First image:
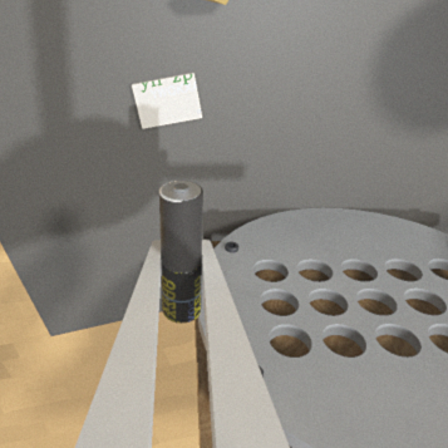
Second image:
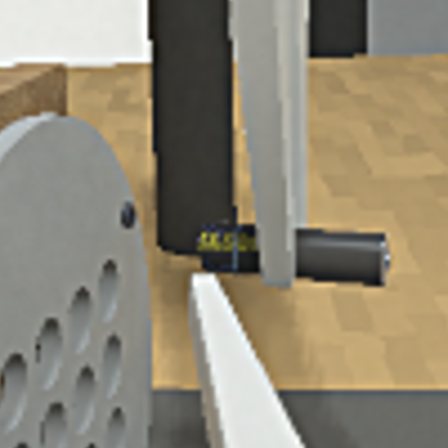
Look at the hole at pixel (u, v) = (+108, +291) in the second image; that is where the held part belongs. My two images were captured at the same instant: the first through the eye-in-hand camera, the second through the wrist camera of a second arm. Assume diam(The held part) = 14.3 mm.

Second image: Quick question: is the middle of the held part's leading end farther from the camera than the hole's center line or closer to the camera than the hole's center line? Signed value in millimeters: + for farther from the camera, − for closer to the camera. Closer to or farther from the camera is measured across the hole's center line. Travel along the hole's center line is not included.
38.7
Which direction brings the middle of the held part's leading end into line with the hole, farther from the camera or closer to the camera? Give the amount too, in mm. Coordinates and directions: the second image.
38.7 mm closer
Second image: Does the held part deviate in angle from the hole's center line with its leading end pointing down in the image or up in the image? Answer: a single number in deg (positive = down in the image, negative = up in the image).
0
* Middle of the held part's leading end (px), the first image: (181, 309)
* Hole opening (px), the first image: (290, 340)
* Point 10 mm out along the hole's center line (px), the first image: (292, 320)
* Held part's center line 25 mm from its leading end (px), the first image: (181, 253)
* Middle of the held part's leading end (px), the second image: (205, 246)
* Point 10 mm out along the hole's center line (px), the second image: (145, 294)
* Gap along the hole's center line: 15.1 mm
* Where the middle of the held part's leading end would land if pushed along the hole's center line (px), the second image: (155, 242)
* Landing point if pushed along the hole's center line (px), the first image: (181, 340)
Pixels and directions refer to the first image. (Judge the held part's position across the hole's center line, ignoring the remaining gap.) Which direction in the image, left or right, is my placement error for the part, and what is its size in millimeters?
Left, 40.7 mm
